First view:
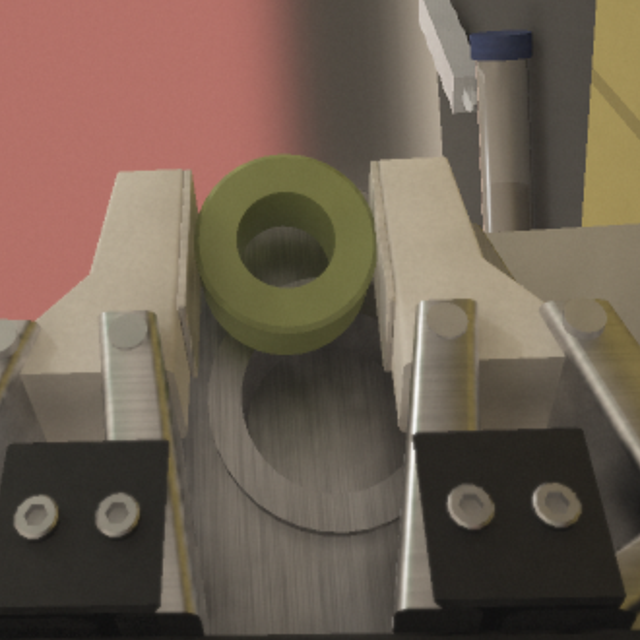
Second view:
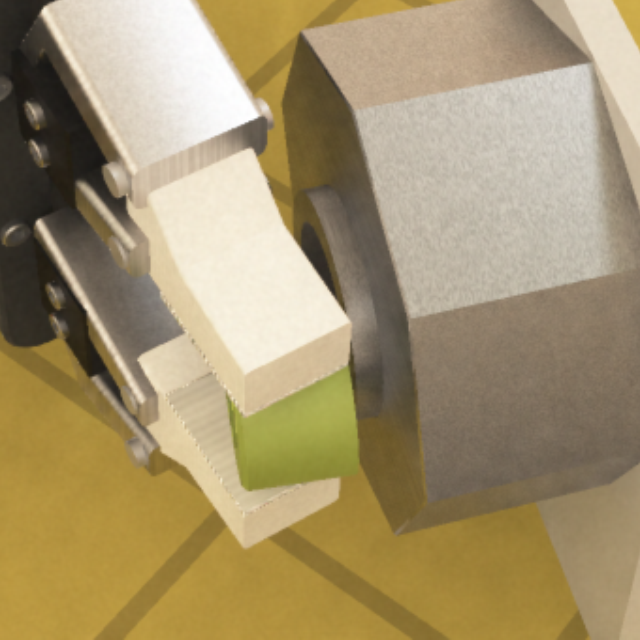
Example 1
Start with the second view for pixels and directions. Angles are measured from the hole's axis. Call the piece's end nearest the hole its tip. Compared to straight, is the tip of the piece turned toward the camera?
Yes
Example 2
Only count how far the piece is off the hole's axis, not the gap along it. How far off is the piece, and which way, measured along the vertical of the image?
11.5 mm toward the bottom
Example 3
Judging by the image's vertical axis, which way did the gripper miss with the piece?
Down
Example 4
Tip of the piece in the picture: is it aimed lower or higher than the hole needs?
lower
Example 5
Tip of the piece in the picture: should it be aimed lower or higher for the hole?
higher
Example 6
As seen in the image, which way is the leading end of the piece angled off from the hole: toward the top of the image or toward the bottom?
bottom
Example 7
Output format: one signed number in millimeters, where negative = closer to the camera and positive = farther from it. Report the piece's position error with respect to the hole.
-14.4
